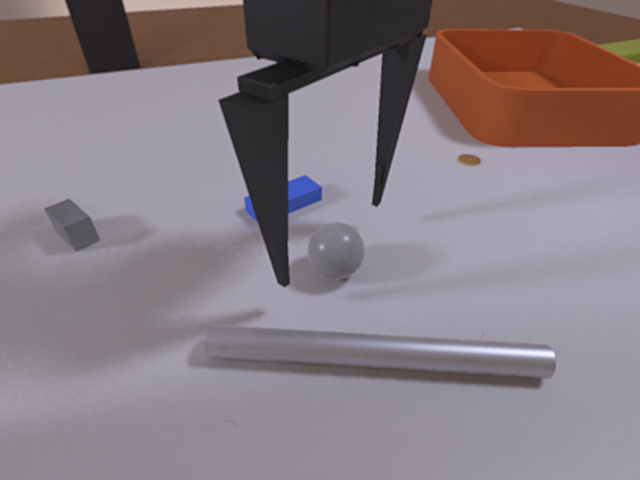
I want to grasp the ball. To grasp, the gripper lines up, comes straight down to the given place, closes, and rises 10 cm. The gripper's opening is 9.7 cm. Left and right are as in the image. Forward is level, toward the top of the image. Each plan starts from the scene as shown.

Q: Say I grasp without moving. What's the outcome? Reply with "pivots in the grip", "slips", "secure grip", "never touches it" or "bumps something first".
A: secure grip

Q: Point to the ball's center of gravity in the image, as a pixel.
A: (336, 250)

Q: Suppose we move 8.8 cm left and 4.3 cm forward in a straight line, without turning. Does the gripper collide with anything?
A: No.
